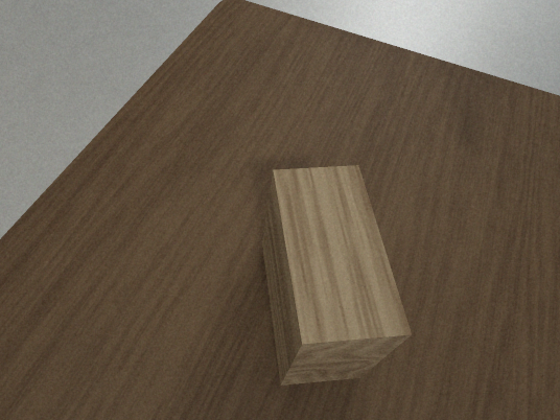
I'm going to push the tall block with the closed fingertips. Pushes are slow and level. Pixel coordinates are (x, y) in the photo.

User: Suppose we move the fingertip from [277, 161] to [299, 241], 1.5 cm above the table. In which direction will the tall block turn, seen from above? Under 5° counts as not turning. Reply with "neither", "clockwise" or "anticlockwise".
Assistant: neither
